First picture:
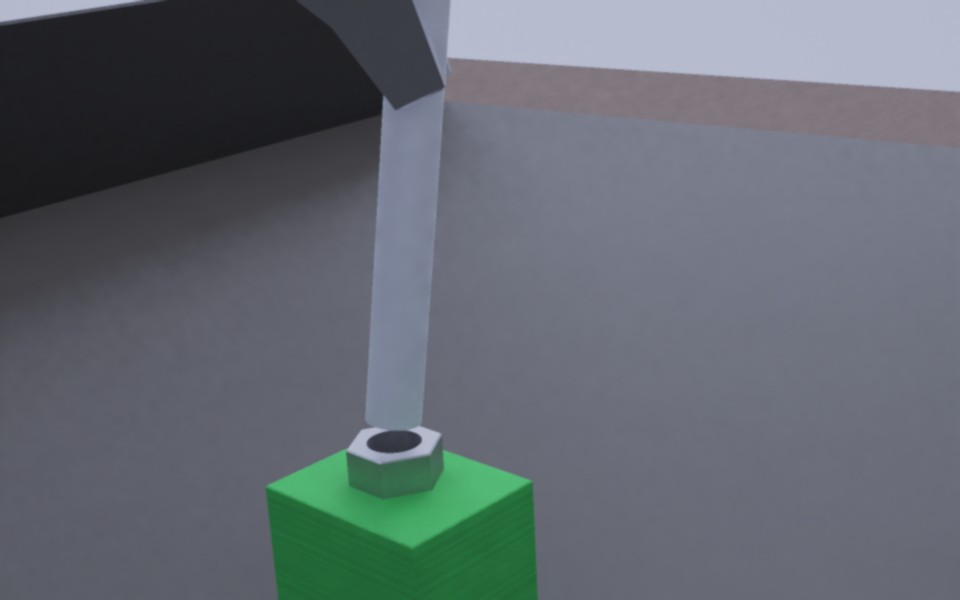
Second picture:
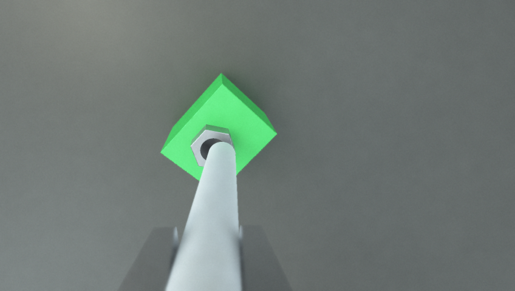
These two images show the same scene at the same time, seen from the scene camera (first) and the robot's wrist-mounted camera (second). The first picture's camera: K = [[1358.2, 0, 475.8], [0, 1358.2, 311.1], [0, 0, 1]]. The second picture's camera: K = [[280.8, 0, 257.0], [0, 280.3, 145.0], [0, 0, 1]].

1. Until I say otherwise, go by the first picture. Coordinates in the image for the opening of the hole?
[394, 441]
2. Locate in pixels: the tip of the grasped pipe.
[393, 420]
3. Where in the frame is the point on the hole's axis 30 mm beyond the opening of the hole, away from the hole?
[385, 335]
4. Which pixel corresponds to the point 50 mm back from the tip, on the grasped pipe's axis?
[405, 233]
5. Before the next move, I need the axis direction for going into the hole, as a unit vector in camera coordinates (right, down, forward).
[0.05, 0.94, 0.33]
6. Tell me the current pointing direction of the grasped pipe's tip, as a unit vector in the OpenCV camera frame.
[-0.08, 0.96, 0.28]
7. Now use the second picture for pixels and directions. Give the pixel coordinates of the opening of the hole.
[213, 150]
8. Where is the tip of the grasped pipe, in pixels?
[221, 154]
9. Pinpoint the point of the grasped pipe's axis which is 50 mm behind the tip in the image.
[217, 191]
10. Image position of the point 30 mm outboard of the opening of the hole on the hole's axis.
[212, 174]
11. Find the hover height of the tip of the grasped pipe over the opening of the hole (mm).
8.2 mm
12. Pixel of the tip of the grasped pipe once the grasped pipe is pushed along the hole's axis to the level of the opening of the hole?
[221, 149]
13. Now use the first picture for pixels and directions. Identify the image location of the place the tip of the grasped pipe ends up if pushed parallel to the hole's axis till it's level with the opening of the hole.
[395, 448]
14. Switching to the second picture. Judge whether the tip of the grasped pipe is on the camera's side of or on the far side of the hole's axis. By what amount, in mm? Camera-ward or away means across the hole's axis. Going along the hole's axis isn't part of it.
Camera's side, 0.8 mm
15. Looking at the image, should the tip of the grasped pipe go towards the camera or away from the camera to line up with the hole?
Away
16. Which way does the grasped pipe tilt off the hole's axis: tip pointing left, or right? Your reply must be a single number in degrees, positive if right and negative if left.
3
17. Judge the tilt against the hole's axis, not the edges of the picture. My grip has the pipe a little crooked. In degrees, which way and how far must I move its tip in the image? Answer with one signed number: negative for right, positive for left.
3°
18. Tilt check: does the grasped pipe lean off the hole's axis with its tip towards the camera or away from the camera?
Away
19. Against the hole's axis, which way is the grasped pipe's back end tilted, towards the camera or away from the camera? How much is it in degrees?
Towards, 7°
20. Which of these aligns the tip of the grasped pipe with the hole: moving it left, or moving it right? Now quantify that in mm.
Left, 4.7 mm
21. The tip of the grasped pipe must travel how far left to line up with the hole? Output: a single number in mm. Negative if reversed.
4.7
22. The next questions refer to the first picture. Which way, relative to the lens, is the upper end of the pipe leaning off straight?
Away from the lens
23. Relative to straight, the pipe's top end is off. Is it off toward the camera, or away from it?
away
